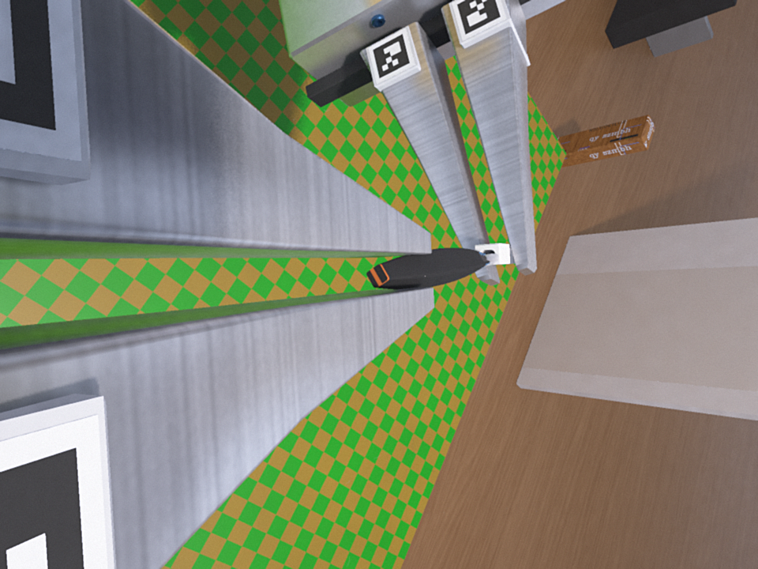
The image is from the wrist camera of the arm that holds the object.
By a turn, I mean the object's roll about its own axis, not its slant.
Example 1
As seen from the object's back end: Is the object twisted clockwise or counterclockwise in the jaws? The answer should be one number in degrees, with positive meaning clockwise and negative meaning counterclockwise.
-29

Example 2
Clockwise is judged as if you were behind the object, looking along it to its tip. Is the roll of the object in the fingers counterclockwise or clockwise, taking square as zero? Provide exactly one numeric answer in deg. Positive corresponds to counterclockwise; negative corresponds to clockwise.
+29

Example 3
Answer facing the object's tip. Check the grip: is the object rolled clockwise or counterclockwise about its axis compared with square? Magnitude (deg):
Clockwise, 29°

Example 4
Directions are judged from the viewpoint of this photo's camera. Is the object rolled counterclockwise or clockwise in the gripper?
Counterclockwise

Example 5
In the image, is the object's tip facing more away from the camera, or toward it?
Away
